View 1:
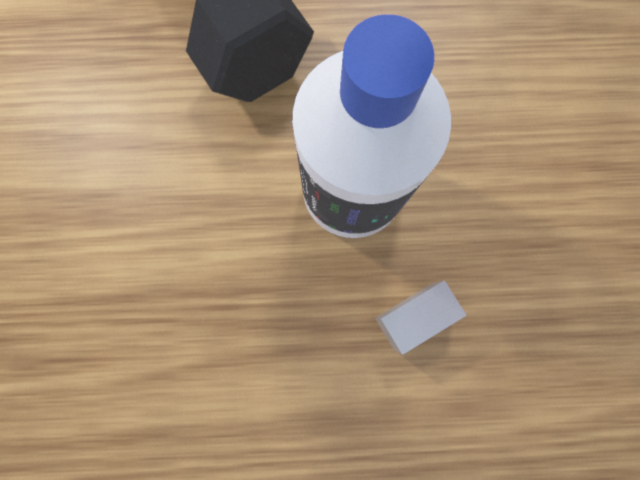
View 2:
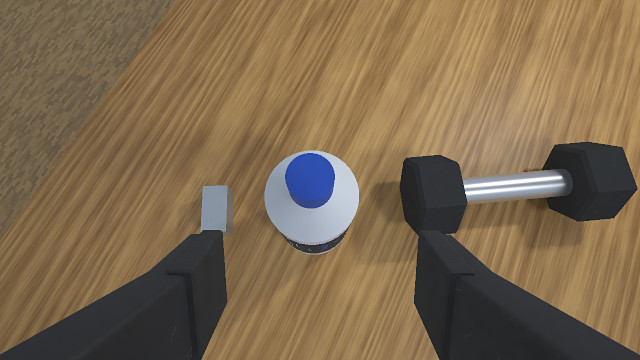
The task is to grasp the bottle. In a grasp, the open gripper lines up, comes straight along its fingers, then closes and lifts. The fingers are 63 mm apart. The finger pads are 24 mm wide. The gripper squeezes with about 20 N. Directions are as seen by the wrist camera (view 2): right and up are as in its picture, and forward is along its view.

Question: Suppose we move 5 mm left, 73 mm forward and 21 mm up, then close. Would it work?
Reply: No

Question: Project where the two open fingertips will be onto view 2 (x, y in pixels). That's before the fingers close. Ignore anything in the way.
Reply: (253, 194) and (370, 194)

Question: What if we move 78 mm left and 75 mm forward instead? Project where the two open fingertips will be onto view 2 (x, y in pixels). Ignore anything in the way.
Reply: (118, 233) and (234, 233)

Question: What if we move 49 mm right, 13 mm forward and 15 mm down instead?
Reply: (368, 299) and (539, 299)

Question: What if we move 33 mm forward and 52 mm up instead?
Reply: (246, 126) and (394, 126)
